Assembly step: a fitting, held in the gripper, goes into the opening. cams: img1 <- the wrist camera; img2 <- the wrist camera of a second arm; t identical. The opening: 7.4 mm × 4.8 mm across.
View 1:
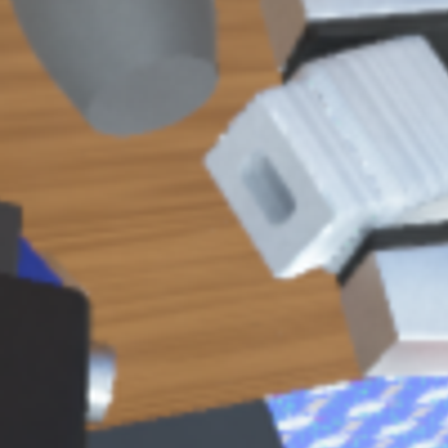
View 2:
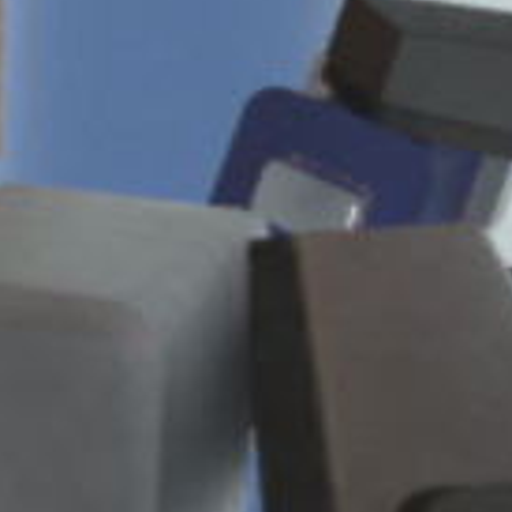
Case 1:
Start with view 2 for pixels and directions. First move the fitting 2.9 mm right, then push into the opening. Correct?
No. That move goes the wrong way. Tilt the fitting's rear end 3° right and 6° up in the image, pivoting on its tip. Turn it 17° clockwise, as seen from its rear end. Move the fitting 2.9 mm left. Then slide it straight in.
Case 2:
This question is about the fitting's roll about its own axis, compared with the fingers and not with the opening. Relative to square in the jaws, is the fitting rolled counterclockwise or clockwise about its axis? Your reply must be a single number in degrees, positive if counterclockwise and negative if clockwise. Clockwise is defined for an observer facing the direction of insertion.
0
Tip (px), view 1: [62, 289]
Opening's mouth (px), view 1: [267, 187]
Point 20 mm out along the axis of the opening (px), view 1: [107, 241]
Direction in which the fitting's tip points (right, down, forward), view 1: [0.72, -0.17, 0.67]
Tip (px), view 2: [302, 204]
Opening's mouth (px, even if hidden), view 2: [125, 312]
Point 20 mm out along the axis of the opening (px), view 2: [229, 224]
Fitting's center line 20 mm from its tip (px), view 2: [355, 172]
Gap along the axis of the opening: 26.8 mm
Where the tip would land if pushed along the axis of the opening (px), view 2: [179, 320]
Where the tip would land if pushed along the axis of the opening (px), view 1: [282, 212]
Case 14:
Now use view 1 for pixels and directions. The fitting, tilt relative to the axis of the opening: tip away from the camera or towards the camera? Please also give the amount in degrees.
5° away
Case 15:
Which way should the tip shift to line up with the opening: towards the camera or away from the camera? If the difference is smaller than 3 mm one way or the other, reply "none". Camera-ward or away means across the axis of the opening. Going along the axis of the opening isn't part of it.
none
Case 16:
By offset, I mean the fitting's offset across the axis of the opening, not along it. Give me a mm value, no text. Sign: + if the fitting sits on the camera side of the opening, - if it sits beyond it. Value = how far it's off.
1.0
